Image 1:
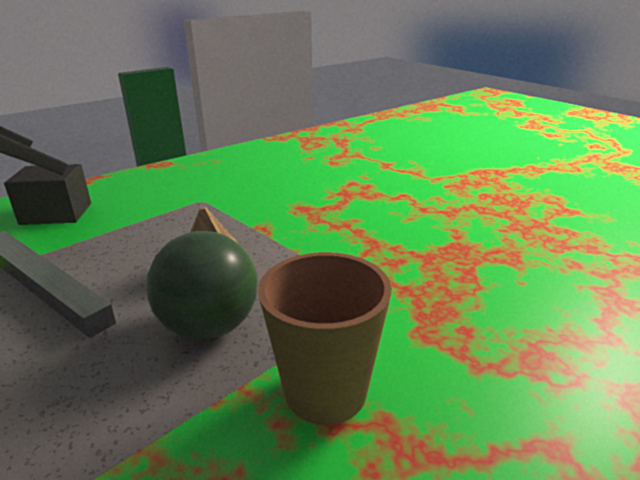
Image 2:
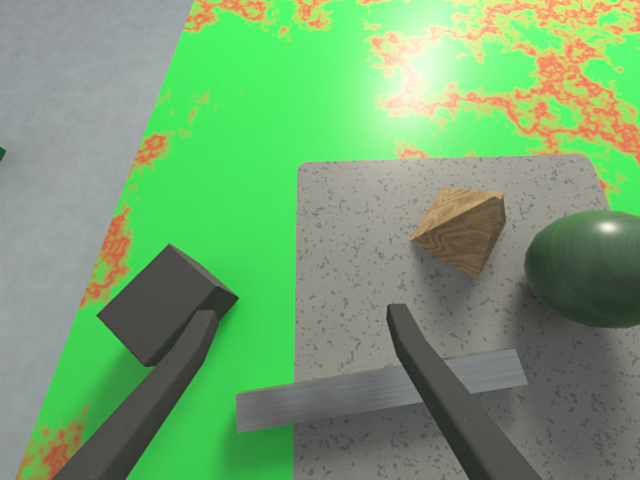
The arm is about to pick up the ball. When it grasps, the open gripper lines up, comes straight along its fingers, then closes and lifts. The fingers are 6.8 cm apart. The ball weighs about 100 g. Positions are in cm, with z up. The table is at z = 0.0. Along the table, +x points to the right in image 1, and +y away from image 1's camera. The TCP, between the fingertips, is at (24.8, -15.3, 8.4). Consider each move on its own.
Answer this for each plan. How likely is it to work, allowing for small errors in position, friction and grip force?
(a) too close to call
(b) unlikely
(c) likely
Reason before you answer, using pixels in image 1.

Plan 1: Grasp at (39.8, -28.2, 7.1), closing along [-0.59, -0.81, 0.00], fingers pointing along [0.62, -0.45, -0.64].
Open fingertips: (161, 282) and (253, 230)
Their height above the table: 7.1 cm
Way in: clear.
Between the pads: nothing. They close 0.7 cm to the side of it.
Answer: b

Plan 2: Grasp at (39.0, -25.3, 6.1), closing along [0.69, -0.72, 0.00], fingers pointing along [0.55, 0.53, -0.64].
Open fingertips: (179, 226) and (241, 265)
Their height above the table: 6.1 cm
Way in: clear.
The fingers overlap it by 1.4 cm from their tips.
They meet a corner or a slope.
That's too steep for friction to hold.
Answer: b
